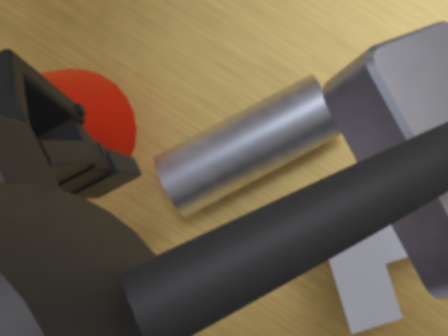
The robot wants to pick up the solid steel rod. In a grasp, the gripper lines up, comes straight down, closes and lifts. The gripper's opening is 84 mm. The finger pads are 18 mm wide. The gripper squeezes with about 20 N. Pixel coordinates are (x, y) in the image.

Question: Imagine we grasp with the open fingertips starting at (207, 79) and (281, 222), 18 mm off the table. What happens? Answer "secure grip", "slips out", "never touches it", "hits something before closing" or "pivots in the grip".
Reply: secure grip
